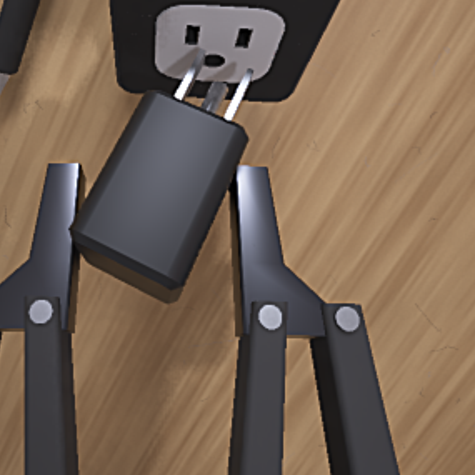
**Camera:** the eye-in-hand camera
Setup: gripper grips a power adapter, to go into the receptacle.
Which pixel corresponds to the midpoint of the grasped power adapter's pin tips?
(223, 74)
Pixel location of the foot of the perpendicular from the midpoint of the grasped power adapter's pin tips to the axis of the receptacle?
(215, 64)
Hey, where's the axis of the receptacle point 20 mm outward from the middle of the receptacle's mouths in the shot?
(214, 118)
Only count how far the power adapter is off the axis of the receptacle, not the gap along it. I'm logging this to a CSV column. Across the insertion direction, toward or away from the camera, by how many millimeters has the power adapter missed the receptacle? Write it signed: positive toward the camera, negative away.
-4.9
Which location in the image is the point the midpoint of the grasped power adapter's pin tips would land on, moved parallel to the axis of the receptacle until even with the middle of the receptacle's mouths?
(223, 58)
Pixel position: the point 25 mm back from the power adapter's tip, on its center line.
(183, 155)
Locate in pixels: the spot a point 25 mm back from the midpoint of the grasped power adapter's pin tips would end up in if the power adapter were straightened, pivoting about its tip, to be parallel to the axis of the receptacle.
(222, 164)
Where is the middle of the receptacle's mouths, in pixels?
(215, 48)
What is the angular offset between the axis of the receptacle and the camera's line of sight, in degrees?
55.9°
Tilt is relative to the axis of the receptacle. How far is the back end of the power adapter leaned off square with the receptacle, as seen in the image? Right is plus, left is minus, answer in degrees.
-22.3°
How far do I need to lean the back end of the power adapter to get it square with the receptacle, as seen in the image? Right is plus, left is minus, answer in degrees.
22.3°
